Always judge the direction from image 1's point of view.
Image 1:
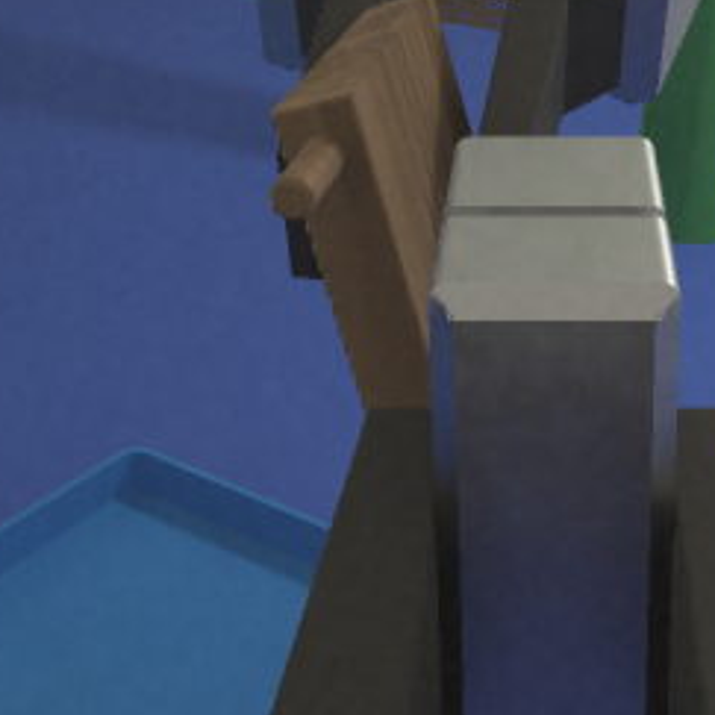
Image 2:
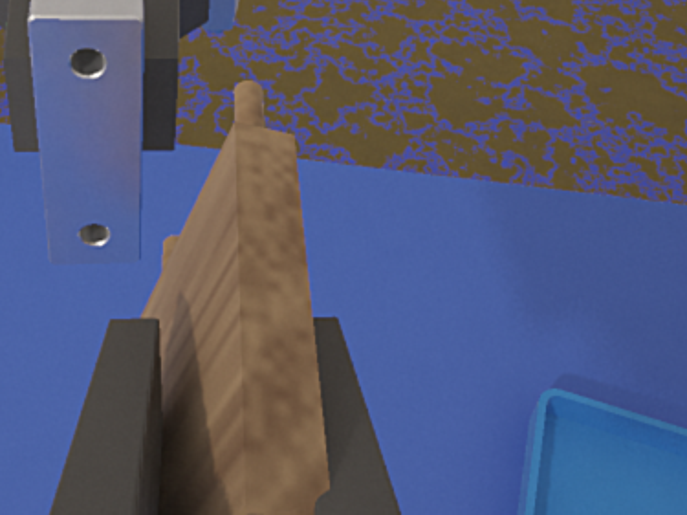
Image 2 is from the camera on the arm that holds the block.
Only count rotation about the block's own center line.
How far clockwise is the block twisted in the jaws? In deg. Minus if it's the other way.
-19

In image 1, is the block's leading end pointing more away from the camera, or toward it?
Toward

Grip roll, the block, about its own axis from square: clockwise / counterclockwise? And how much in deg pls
Counterclockwise, 19 deg
